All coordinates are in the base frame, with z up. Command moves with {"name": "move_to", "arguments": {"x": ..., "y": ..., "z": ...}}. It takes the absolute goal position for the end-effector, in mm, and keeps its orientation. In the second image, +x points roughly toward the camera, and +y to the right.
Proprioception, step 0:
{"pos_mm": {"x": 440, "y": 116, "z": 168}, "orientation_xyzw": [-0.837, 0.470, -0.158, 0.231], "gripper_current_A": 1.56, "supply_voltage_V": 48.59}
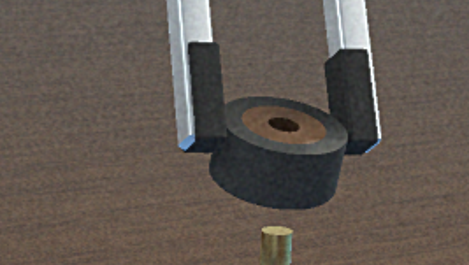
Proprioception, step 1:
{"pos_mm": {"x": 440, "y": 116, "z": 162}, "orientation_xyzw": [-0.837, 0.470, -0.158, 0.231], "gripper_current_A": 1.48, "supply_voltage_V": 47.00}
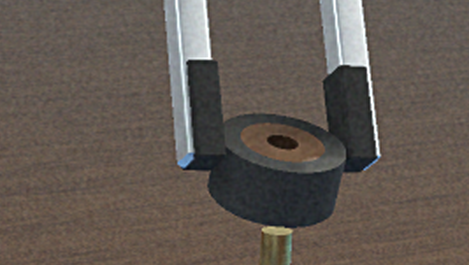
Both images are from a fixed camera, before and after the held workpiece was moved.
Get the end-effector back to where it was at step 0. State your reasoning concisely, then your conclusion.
Now at {"x": 440, "y": 116, "z": 162}
Move by {"x": 0, "y": 0, "z": 6}
x: 440 + 0 = 440
y: 116 + 0 = 116
z: 162 + 6 = 168
So: {"name": "move_to", "arguments": {"x": 440, "y": 116, "z": 168}}
